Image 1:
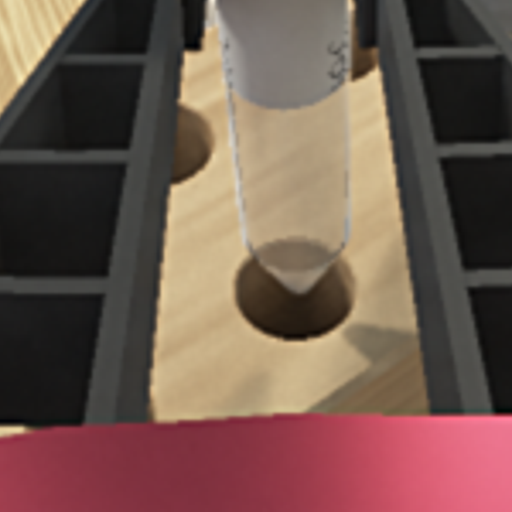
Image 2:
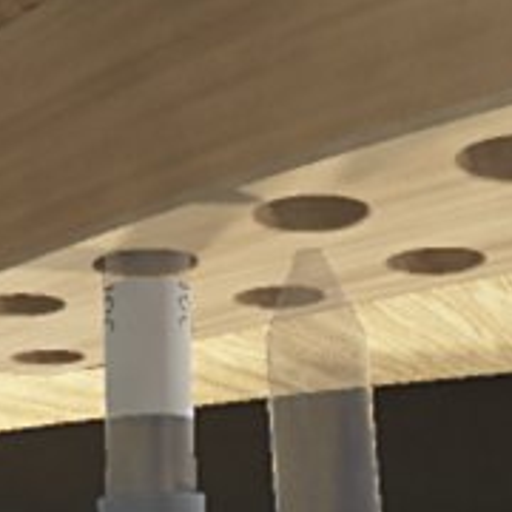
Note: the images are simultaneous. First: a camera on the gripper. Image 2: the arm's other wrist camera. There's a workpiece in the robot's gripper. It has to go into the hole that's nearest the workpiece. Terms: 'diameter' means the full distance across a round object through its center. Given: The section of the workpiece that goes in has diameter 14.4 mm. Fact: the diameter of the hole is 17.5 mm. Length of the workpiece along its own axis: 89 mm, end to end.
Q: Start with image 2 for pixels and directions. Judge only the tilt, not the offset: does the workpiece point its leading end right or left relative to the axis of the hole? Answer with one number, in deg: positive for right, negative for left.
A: -2
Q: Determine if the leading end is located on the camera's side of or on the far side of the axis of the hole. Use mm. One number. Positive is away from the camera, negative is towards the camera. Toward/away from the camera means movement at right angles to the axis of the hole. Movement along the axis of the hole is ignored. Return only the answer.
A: -3
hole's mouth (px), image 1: (295, 288)
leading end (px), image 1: (299, 282)
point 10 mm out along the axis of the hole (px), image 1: (295, 248)
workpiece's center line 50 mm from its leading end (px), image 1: (283, 26)
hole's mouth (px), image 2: (310, 215)
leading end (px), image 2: (309, 250)
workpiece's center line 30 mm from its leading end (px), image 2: (324, 456)
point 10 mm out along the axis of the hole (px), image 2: (313, 279)
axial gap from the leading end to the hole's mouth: 7 mm
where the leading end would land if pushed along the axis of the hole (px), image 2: (307, 208)
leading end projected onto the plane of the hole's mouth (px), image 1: (299, 307)
